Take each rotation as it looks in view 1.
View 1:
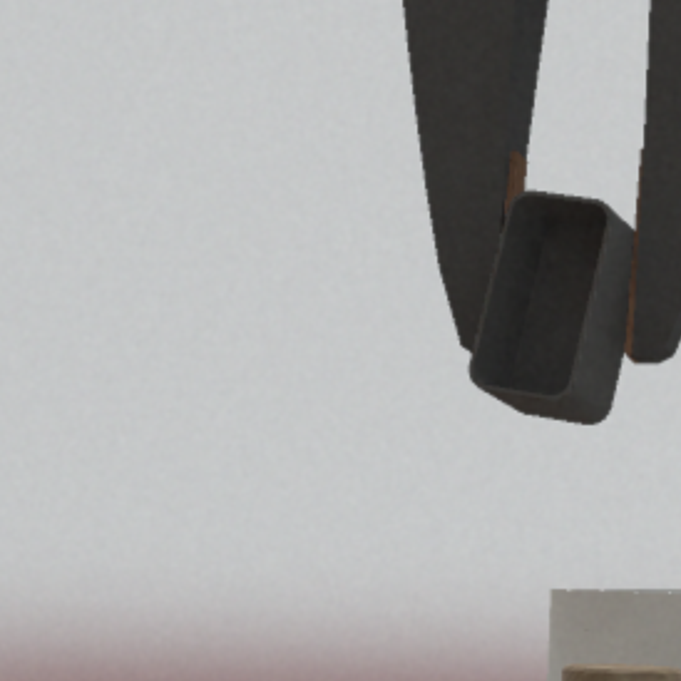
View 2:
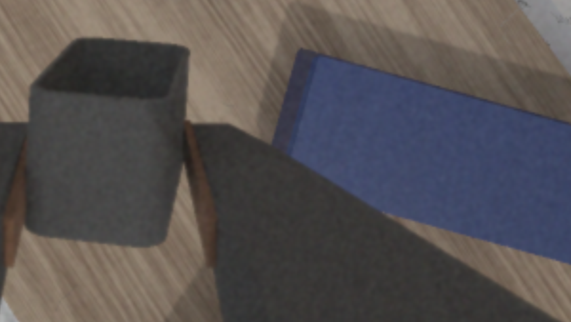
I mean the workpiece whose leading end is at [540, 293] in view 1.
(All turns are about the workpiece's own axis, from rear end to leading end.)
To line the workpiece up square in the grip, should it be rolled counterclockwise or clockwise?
Counterclockwise

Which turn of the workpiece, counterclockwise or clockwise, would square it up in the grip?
Counterclockwise
